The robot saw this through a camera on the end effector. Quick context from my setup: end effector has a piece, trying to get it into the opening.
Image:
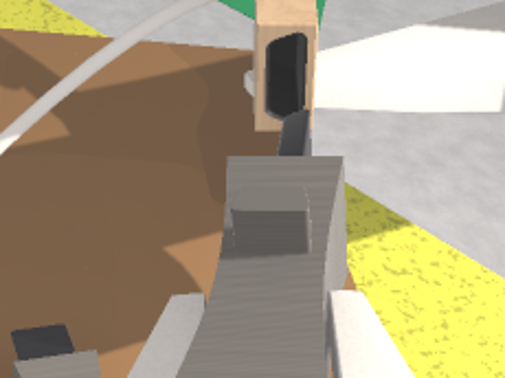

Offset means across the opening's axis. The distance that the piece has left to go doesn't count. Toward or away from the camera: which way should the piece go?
Toward the camera

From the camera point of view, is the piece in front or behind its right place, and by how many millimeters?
Behind, 9 mm

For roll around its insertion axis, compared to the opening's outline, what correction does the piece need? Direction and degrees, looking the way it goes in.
Clockwise 5°

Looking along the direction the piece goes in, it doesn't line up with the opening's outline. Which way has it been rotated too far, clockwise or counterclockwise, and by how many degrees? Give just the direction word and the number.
counterclockwise 5

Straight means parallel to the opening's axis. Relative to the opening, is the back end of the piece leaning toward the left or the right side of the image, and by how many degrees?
Toward the left side, 7 degrees

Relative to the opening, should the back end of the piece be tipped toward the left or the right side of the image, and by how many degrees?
Toward the right side, 7 degrees

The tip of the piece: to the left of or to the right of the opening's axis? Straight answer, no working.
right

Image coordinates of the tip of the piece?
[298, 146]

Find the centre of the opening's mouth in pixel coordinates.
[285, 79]

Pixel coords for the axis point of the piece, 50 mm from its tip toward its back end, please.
[274, 326]

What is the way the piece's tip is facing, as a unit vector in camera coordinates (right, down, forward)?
[0.11, -0.55, 0.83]

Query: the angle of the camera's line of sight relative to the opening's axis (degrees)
31 degrees

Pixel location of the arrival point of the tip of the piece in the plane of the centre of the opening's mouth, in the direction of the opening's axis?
[296, 118]

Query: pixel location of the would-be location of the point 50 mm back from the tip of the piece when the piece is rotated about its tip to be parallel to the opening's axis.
[311, 326]

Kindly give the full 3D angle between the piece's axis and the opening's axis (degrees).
7 degrees
